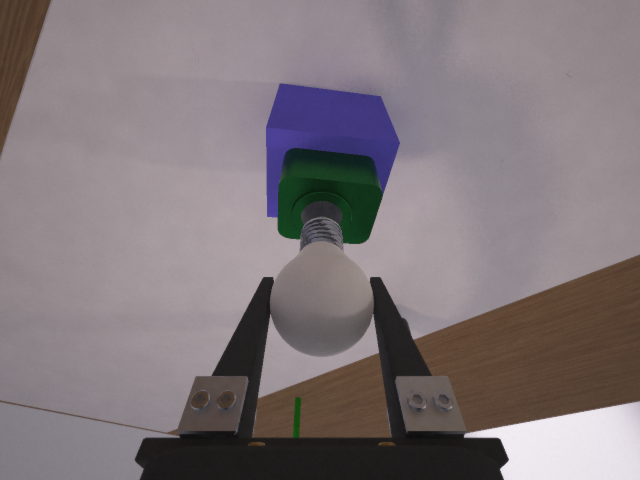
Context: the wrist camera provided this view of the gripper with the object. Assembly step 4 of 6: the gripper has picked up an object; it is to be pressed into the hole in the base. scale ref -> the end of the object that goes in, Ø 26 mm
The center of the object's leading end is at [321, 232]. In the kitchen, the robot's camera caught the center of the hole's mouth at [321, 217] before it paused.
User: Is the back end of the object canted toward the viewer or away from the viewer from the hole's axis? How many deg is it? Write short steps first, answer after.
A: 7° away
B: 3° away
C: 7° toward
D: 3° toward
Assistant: Leading end at [321, 232]
50 mm back along its center line: [321, 292]
If it were straight, that would be at [321, 300]
The difference has a component of 7.4 px toward the viewer
At about 1.16 px/mm, that's 7.4 / 1.16 = 6.4 mm
Its back end leans asin(6.4 / 50) = 7° that way, so its leading end points away from the viewer
Answer: C
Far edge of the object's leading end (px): [321, 247]
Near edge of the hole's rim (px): [321, 201]
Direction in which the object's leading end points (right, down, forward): [0.00, -0.60, 0.80]
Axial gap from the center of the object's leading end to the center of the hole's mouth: 14.8 mm
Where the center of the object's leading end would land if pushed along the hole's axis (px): [321, 217]
